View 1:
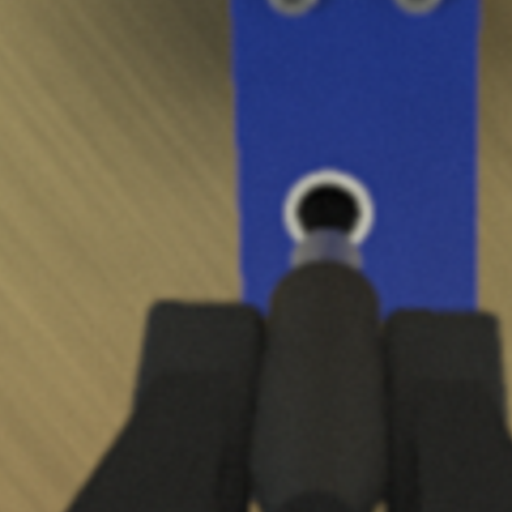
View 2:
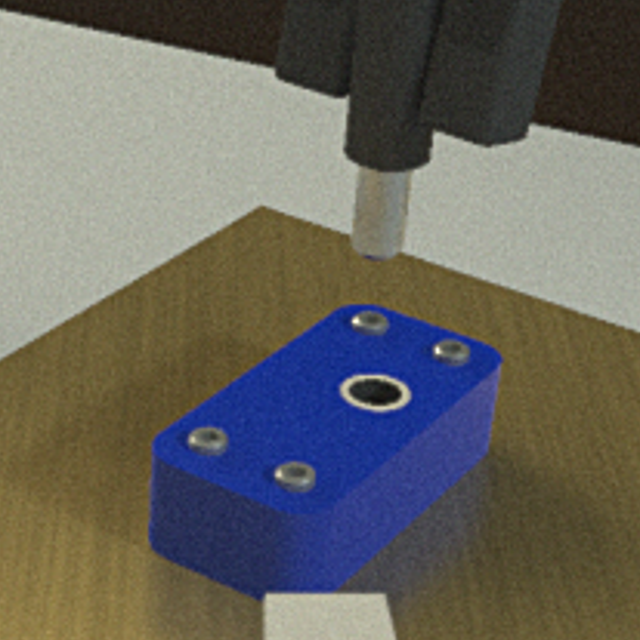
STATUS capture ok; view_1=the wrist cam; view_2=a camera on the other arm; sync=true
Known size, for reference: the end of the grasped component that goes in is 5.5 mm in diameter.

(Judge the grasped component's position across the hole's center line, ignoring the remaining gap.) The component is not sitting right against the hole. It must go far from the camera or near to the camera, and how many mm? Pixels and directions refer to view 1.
Far from the camera, by 3.2 mm.
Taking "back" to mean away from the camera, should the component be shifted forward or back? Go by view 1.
back
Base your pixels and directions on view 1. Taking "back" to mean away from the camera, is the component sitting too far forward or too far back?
too far forward
